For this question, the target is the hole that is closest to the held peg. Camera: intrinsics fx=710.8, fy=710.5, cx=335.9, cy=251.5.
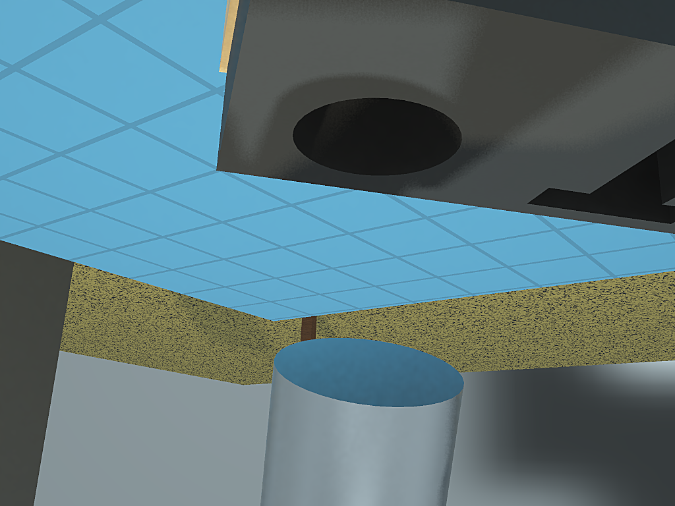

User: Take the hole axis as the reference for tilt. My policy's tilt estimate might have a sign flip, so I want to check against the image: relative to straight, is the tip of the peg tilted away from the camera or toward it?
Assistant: The tip is tilted toward the camera.
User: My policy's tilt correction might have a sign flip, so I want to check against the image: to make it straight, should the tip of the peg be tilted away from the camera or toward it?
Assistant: The tip should be tilted away from the camera.
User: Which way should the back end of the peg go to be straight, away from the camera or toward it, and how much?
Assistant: Toward the camera, 28 degrees.
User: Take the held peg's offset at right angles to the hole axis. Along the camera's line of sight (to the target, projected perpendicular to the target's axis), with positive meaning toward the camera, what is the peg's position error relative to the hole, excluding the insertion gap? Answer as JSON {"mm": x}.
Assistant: {"mm": 4.4}
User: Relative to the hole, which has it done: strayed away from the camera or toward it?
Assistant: toward
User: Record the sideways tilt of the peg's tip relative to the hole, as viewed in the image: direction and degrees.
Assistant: Right, 5°
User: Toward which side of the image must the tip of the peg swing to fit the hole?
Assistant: Left
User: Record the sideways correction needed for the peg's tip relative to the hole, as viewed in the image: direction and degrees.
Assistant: Left, 5°
